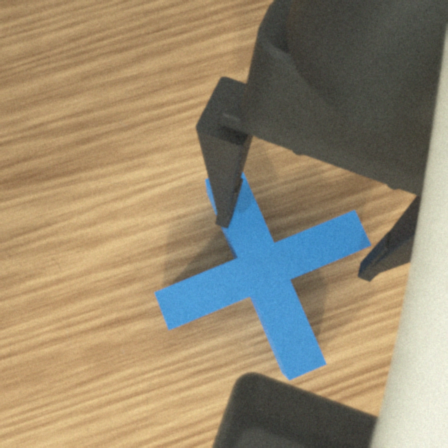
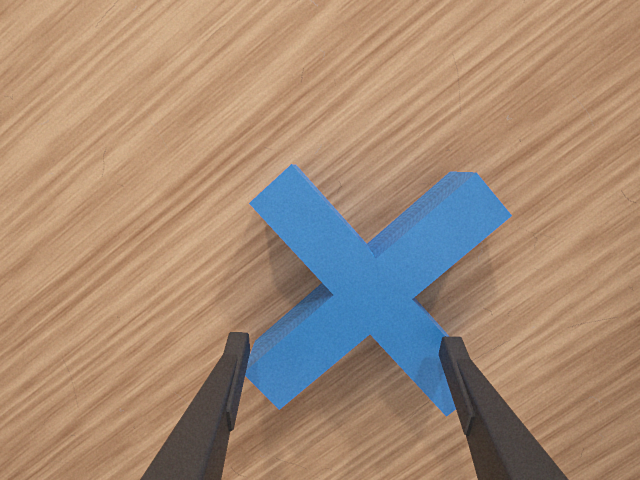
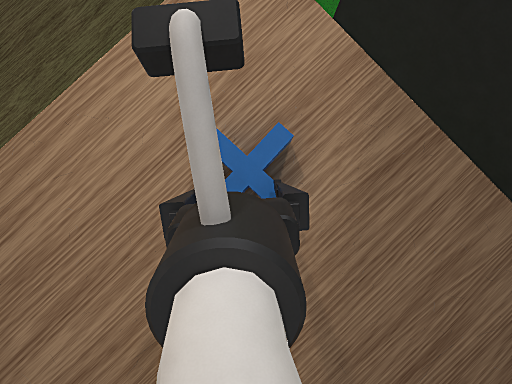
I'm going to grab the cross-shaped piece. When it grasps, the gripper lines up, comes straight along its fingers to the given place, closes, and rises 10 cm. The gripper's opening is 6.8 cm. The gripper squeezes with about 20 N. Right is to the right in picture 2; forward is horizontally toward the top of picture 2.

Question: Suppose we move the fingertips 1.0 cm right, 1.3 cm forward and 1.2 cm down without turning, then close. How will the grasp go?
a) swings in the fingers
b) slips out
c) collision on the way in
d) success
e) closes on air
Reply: d
